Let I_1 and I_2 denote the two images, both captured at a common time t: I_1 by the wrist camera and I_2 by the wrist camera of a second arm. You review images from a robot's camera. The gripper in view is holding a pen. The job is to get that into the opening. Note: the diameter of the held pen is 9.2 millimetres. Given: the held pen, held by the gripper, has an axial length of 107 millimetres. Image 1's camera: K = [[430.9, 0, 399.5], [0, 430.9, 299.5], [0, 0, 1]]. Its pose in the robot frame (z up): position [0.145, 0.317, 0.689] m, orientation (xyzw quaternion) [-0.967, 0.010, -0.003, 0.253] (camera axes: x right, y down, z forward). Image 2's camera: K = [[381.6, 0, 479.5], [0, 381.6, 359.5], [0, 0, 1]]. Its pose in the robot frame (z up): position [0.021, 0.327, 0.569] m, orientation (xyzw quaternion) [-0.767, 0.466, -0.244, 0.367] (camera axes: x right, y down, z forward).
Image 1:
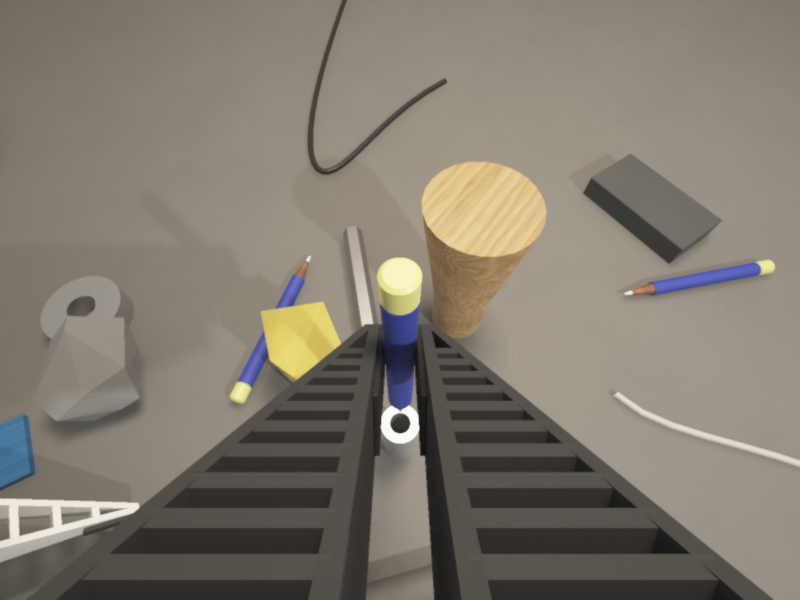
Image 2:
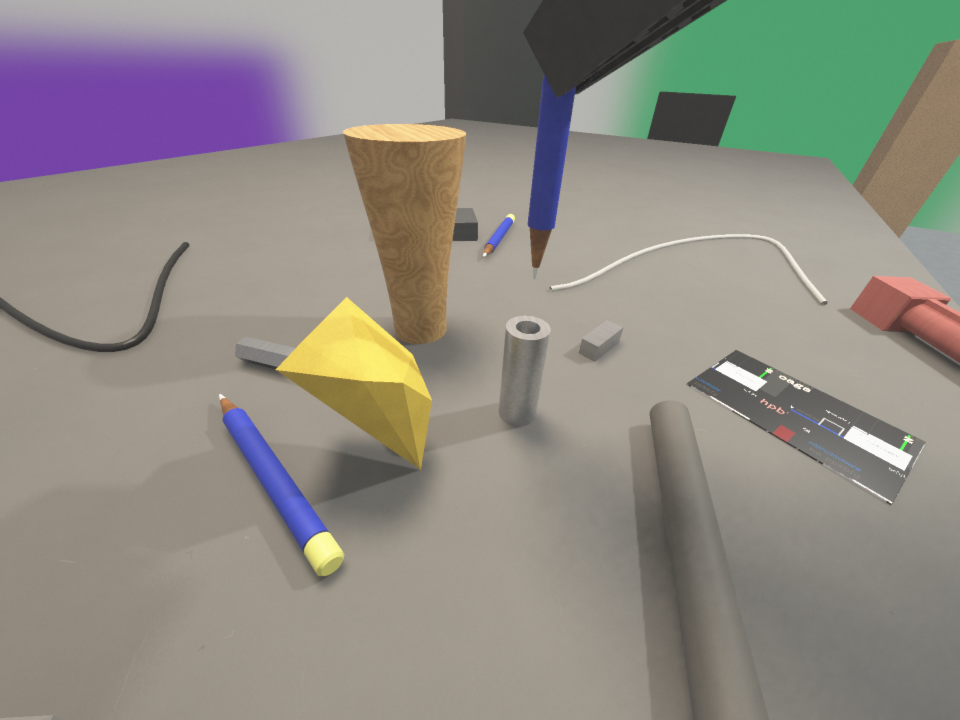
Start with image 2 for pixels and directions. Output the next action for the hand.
It's lined up and straight, so guide it straight in.
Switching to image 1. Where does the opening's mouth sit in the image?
[400, 423]
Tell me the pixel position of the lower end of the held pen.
[400, 411]
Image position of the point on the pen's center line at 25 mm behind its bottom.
[400, 393]
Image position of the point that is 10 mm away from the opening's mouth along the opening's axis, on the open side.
[400, 417]
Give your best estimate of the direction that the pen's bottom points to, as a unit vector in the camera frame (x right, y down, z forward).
[0.00, 0.49, 0.87]
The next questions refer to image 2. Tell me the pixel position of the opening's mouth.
[528, 327]
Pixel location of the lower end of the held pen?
[534, 278]
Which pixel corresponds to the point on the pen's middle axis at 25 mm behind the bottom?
[543, 208]
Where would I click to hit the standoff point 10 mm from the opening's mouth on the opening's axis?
[530, 305]
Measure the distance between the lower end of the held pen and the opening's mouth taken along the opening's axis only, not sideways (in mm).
21.1
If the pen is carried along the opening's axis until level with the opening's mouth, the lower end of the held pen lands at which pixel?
[528, 327]
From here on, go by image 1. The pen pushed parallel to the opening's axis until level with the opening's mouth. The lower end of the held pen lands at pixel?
[400, 423]
